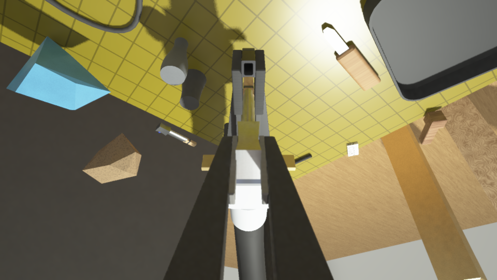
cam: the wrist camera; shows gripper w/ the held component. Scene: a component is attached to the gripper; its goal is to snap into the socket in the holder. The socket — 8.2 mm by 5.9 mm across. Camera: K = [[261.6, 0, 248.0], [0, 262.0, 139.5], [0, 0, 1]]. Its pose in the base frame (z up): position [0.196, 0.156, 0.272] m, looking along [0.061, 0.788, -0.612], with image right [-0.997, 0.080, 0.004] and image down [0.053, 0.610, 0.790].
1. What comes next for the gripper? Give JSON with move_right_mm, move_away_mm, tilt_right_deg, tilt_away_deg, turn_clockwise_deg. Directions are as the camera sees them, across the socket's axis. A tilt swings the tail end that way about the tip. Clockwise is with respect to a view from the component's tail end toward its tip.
{"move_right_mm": 0.0, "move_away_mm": 0.0, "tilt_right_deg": 0, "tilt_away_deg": 0, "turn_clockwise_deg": 0}
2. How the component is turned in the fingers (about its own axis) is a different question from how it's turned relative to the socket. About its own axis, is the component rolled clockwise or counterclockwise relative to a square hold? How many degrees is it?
0 degrees
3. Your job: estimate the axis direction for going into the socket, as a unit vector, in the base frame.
[0.02, 0.27, -0.96]
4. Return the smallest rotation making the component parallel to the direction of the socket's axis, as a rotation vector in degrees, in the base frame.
[0, 0, 0]
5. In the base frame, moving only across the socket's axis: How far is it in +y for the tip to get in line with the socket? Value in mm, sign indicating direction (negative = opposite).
0
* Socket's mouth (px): [248, 69]
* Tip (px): [248, 82]
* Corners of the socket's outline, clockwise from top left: [243, 62], [253, 62], [253, 75], [243, 75]
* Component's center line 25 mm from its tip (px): [248, 104]
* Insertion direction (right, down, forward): [0.00, -0.60, 0.80]
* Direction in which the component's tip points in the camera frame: [0.00, -0.60, 0.80]
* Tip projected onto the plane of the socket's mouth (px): [248, 69]
